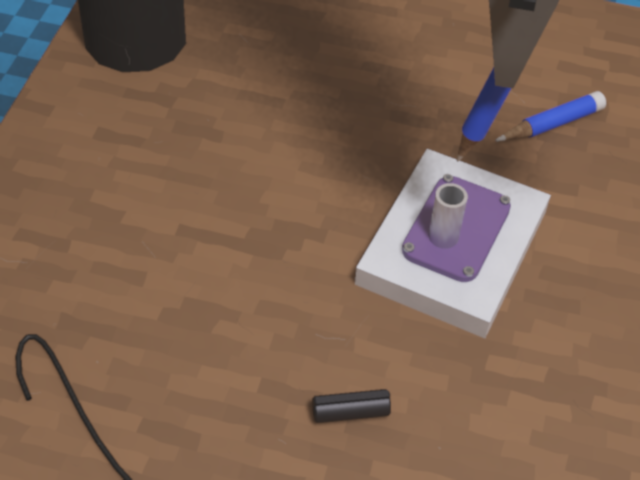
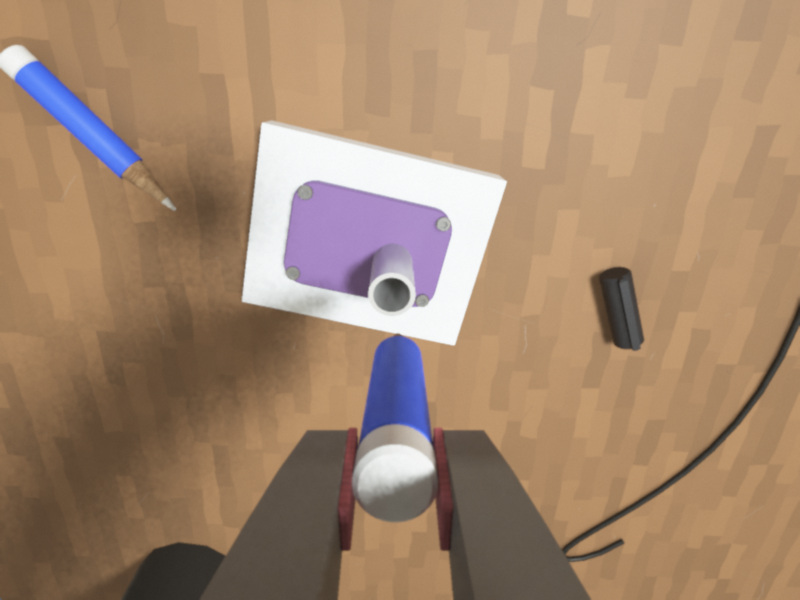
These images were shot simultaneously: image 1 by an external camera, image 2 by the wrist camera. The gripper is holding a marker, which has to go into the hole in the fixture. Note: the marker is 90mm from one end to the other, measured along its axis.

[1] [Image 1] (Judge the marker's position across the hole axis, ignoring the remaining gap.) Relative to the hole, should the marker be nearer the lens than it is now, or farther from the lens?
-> Farther
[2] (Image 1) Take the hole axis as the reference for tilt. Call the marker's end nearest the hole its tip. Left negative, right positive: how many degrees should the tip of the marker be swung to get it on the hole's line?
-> 12°
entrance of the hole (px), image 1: (451, 195)
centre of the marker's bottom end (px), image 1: (457, 161)
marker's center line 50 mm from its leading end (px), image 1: (488, 103)
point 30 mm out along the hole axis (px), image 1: (458, 161)
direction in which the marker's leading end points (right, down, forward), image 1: [-0.24, 0.57, 0.78]
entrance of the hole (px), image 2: (391, 295)
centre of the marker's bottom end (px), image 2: (398, 334)
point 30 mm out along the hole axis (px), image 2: (391, 329)
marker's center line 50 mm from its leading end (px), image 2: (397, 390)
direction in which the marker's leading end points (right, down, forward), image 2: [0.01, -0.20, 0.98]
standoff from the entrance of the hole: 33 mm
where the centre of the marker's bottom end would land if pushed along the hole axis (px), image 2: (398, 296)
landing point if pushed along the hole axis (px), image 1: (450, 198)
